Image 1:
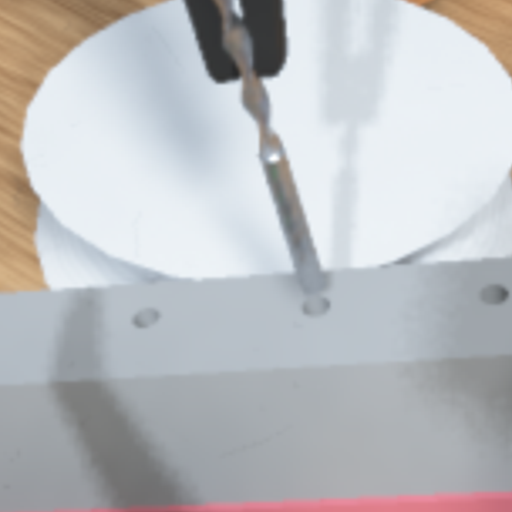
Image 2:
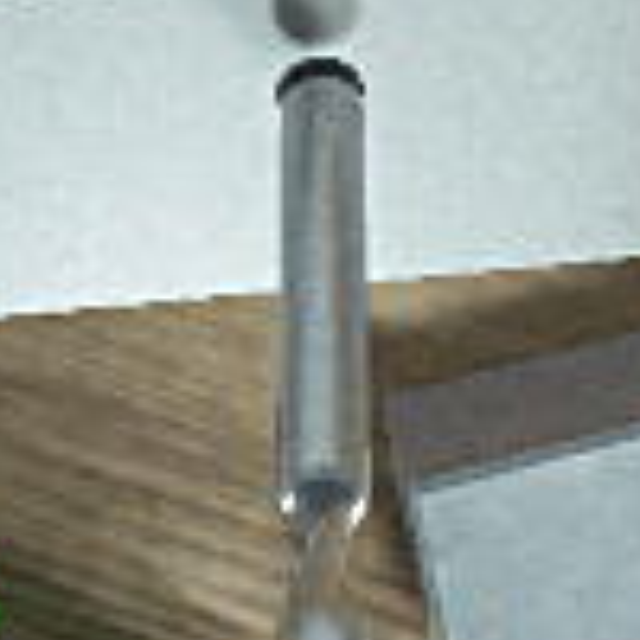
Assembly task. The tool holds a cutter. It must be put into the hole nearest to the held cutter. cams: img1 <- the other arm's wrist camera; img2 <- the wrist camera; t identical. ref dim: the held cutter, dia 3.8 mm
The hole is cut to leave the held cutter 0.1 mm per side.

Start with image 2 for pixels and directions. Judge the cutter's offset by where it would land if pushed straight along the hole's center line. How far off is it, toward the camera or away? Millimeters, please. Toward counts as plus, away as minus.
+1 mm
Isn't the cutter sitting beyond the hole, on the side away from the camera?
No
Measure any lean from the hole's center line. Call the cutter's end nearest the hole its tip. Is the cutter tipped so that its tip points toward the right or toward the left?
Its tip points toward the right.
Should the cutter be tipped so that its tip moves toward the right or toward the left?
Its tip should move toward the left.
